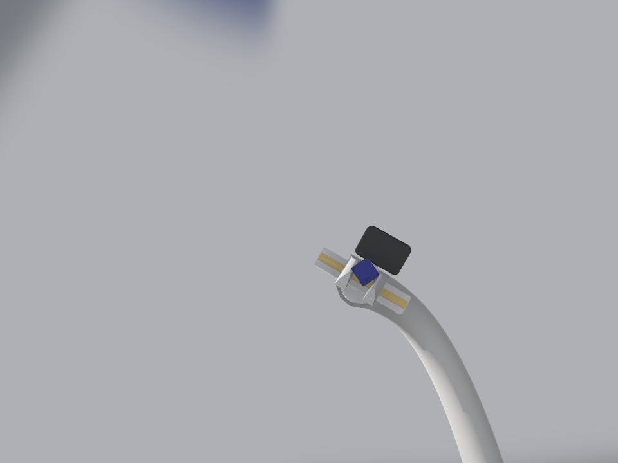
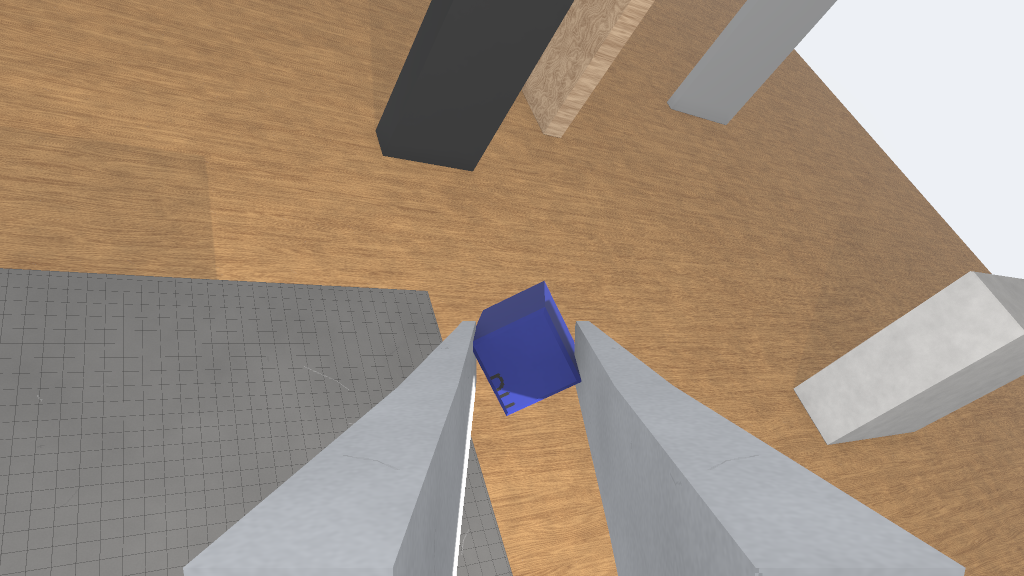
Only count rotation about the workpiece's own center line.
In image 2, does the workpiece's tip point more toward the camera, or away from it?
Away

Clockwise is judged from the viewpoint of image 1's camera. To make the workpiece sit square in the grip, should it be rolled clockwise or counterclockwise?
Counterclockwise
